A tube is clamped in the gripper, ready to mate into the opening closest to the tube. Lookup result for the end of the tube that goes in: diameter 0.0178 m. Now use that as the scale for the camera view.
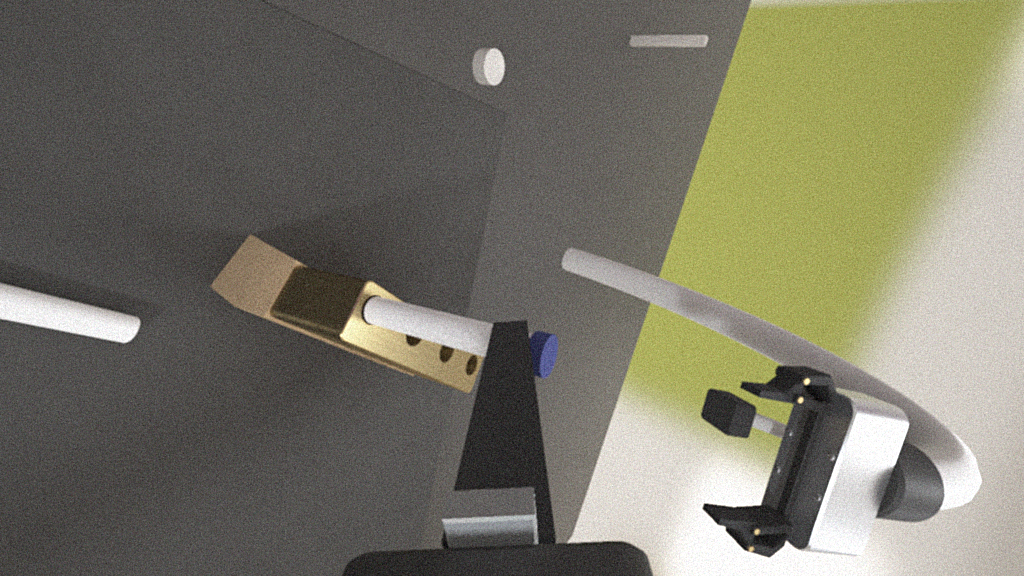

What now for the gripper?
It's lined up and straight, so push it straight in.
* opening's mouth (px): x=373, y=310
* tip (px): x=374, y=309
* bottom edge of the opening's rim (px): x=369, y=324
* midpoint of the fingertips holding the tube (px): x=511, y=340
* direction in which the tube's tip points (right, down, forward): [-0.88, -0.16, 0.45]
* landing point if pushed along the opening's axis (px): x=373, y=309
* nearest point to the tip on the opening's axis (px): x=375, y=310
